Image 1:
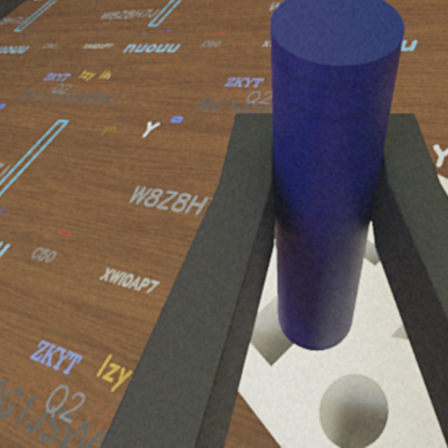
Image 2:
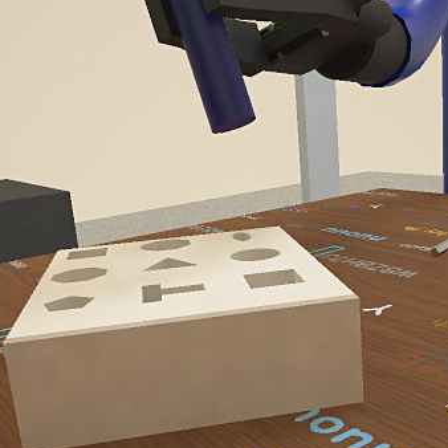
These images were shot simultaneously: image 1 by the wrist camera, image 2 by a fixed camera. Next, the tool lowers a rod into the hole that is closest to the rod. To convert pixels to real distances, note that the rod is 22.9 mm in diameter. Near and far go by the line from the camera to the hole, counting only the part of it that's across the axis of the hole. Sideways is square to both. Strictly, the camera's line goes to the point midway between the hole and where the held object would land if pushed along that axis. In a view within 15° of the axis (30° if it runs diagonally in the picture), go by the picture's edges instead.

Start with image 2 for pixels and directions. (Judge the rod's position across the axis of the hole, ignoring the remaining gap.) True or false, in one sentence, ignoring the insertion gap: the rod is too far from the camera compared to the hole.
True, it is too far from the camera.
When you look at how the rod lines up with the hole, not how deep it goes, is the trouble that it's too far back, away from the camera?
Yes
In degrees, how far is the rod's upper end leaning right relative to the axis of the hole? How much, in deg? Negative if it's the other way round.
-13.2
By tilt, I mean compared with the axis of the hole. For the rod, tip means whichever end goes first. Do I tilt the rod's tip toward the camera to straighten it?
No.
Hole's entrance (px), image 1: x=353, y=410
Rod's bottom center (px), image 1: x=315, y=313
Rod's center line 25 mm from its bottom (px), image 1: x=318, y=269
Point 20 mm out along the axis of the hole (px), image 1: x=339, y=387
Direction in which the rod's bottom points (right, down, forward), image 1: [0.00, 0.73, 0.68]
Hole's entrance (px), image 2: x=255, y=254
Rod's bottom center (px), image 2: x=234, y=125
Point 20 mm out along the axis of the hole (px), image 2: x=252, y=216
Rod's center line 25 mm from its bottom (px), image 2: x=218, y=76
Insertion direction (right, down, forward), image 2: [0.08, 0.96, 0.26]
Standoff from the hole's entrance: 66 mm
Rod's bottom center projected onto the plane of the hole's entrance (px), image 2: x=245, y=255
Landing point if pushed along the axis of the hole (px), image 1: x=365, y=402
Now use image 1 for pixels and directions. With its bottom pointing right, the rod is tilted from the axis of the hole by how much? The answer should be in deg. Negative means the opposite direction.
-14.5
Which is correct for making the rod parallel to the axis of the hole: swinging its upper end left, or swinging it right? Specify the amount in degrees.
14.5° left
